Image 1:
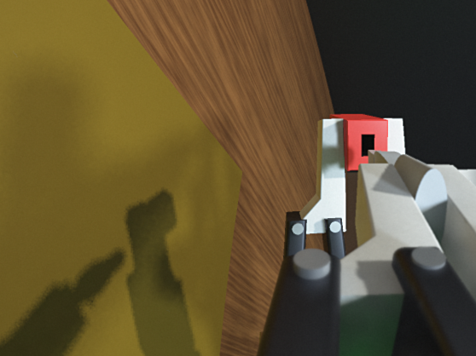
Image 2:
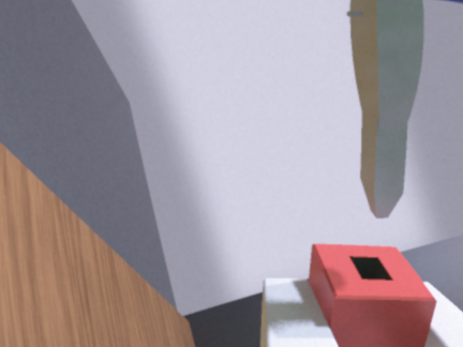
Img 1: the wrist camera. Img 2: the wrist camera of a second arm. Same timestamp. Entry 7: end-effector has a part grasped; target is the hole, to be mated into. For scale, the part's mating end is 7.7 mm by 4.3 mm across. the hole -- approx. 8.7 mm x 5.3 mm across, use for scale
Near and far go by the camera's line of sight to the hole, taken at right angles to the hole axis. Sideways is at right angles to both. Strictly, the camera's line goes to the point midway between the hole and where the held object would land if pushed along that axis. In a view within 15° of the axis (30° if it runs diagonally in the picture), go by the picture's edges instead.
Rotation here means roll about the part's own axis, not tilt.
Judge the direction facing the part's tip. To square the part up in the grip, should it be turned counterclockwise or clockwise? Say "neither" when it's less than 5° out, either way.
neither
